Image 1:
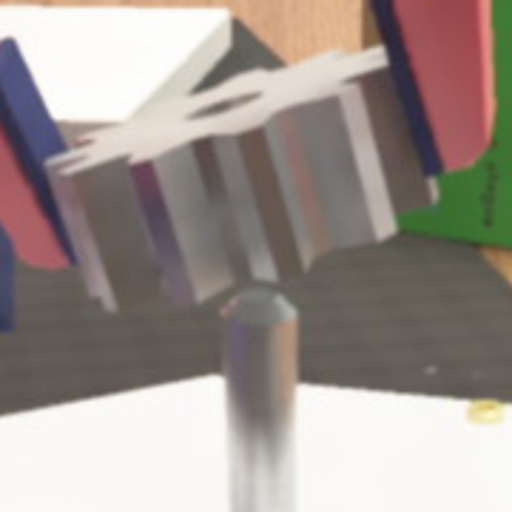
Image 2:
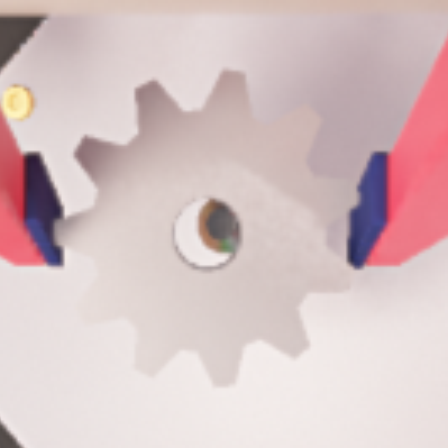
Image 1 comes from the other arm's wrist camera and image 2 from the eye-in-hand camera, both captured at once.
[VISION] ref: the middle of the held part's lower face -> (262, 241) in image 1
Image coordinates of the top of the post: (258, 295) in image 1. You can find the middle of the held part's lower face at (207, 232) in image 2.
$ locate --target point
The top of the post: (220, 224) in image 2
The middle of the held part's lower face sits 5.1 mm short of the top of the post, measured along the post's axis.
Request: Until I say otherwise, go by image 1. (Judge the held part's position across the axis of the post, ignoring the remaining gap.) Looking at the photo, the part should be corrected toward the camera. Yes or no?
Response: Yes
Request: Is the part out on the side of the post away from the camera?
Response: Yes
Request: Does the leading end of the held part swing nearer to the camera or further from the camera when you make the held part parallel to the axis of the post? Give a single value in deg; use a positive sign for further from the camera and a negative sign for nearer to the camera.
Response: 3.5
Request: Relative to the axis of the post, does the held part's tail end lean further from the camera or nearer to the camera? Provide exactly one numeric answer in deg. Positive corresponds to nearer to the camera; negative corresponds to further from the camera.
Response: -3.5
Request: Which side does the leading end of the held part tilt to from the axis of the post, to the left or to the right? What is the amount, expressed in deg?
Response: right, 15.9 deg
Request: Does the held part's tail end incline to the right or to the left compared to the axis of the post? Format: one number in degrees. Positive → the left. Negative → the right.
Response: 15.9
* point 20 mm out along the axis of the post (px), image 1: (254, 82)
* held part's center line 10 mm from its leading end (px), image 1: (232, 138)
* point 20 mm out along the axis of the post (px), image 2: (173, 228)
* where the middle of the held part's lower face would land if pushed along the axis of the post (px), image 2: (218, 231)
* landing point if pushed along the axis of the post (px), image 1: (263, 292)
